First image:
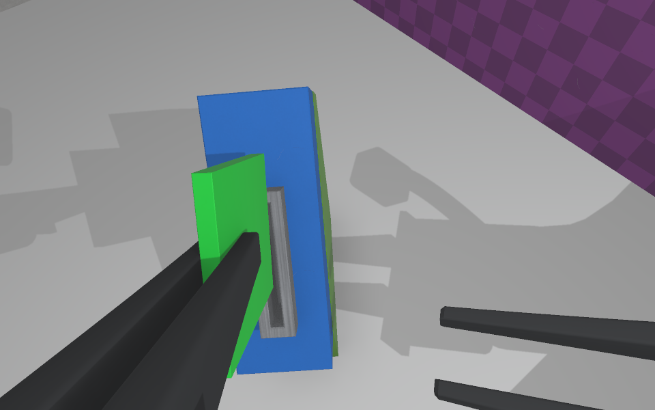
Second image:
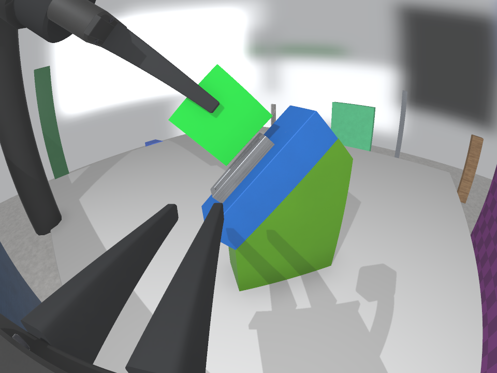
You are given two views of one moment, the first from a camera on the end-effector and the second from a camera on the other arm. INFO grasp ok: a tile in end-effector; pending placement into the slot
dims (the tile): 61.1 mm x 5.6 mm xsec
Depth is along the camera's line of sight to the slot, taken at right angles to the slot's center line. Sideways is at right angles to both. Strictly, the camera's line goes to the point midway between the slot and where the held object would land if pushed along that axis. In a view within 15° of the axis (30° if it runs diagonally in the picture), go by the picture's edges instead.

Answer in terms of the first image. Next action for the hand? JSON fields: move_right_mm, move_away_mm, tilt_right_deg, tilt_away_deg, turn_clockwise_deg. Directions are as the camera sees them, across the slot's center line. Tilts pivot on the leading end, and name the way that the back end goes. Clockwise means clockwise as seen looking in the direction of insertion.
{"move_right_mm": 12.8, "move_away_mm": 20.0, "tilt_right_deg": 2, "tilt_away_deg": -1, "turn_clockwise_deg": -2}

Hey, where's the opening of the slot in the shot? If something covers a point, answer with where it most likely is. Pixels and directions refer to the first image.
(270, 268)

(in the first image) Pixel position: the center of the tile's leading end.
(262, 222)

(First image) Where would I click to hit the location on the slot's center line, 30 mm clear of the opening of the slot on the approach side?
(257, 296)

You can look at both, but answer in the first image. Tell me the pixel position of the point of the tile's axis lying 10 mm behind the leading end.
(257, 228)

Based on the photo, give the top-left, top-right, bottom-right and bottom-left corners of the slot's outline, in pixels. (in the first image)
(255, 204), (269, 203), (283, 327), (270, 328)

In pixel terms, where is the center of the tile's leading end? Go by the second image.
(248, 140)

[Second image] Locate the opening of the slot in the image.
(236, 163)

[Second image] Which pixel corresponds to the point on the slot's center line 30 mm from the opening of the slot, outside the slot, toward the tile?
(211, 144)

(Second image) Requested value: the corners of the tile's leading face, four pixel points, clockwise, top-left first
(270, 115), (272, 116), (226, 166), (225, 164)

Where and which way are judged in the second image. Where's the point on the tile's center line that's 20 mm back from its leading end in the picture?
(232, 125)

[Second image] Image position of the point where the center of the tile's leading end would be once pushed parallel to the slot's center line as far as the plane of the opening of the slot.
(253, 144)

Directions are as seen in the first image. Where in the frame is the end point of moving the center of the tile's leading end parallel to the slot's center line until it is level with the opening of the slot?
(265, 219)
